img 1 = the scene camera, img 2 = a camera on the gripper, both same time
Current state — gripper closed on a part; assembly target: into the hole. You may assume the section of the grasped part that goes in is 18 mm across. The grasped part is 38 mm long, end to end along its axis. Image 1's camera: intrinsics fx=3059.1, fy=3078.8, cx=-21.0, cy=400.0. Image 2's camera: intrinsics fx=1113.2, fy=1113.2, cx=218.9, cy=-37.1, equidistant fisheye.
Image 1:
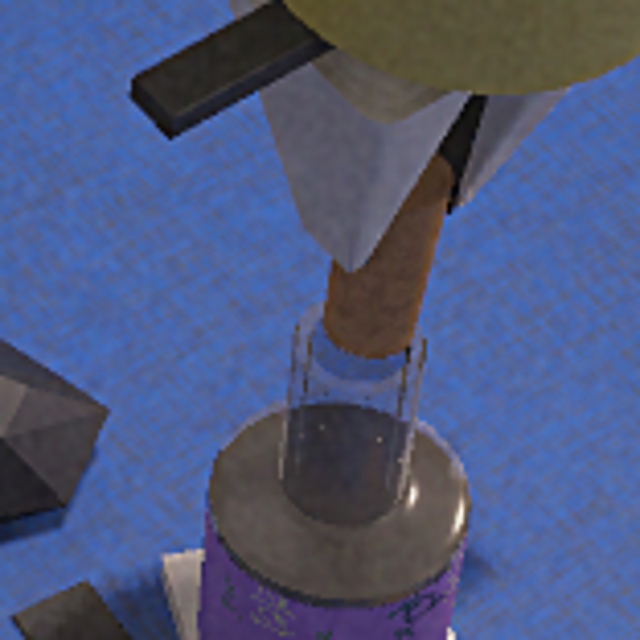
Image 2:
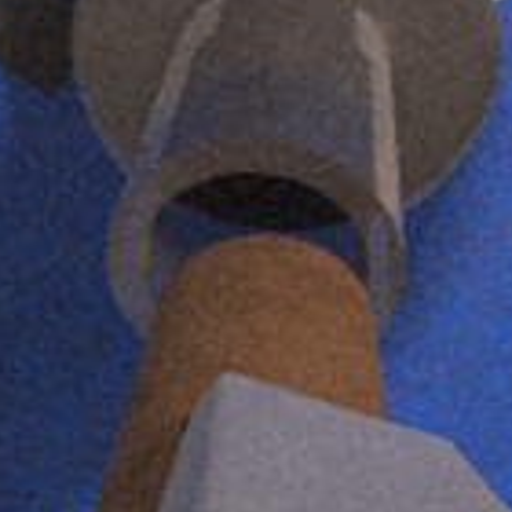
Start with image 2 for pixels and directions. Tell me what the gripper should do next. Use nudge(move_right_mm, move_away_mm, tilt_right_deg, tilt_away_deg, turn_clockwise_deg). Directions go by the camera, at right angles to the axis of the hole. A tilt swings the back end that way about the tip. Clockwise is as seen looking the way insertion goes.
nudge(-1.4, -0.7, -1, 4, 0)
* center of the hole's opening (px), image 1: (360, 343)
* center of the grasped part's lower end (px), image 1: (368, 325)
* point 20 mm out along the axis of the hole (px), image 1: (370, 270)
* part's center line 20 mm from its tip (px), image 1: (384, 246)
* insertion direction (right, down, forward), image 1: [0.01, 0.64, 0.77]
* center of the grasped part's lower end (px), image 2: (264, 329)
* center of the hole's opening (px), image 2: (254, 271)
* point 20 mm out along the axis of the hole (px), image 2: (230, 433)
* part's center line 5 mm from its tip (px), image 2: (261, 366)
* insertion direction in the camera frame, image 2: [0.11, -0.31, 0.94]
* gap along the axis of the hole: 6.8 mm
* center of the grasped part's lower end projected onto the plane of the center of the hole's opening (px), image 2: (270, 280)
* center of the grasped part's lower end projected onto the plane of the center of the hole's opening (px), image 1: (365, 349)

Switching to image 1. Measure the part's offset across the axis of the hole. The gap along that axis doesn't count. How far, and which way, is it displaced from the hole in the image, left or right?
1.1 mm right

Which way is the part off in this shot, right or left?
It's off to the right.
